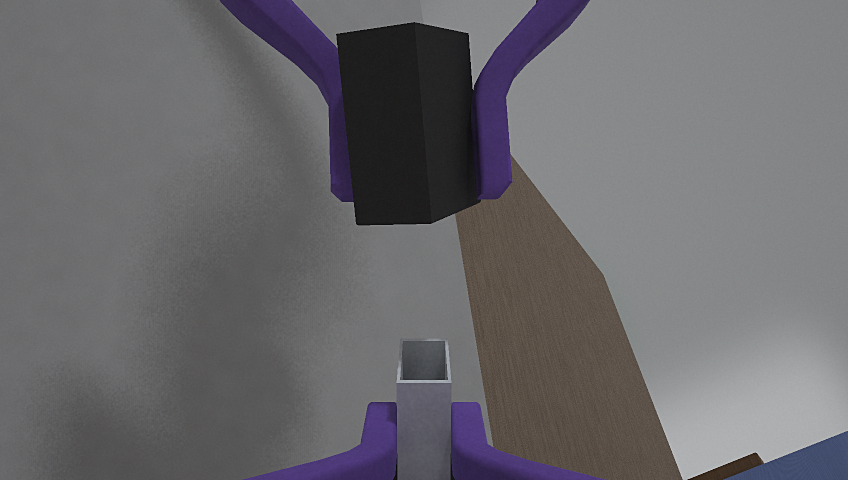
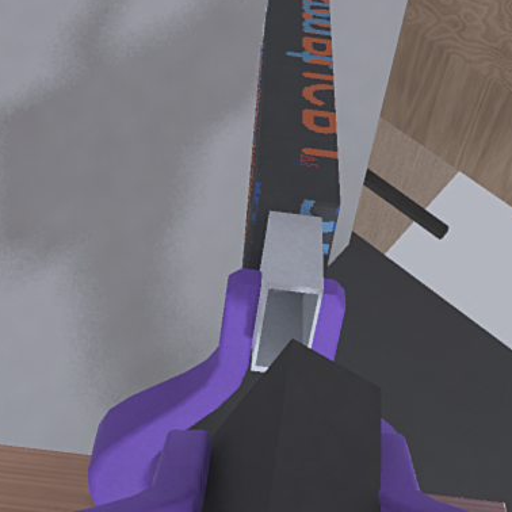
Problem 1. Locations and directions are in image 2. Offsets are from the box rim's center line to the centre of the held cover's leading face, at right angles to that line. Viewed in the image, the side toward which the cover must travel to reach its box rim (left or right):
Left
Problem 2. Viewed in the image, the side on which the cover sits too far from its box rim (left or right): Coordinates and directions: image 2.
Right
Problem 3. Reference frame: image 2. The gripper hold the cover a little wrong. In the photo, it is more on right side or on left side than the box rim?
Right side
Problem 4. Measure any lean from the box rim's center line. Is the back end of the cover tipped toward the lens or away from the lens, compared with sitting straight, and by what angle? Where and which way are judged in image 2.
Toward the lens, 5°
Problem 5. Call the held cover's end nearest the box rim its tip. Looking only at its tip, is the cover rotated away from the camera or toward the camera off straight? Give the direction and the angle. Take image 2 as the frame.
Away from the camera, 5°
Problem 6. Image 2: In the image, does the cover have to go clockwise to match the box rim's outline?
No.
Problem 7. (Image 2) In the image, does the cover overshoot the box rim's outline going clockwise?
Yes.
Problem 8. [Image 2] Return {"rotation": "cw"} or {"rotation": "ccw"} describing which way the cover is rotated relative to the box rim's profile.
{"rotation": "cw"}
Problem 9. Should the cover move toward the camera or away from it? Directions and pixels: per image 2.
away
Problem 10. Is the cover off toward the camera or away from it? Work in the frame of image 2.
toward
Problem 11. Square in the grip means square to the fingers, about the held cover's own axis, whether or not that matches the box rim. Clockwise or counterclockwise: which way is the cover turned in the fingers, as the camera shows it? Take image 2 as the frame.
clockwise
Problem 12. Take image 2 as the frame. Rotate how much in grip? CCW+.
+32°
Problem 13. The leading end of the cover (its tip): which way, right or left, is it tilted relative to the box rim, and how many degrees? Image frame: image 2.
Right, 4°
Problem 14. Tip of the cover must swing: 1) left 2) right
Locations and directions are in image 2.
1
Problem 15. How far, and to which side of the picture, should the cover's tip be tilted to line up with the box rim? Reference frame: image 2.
4° to the left
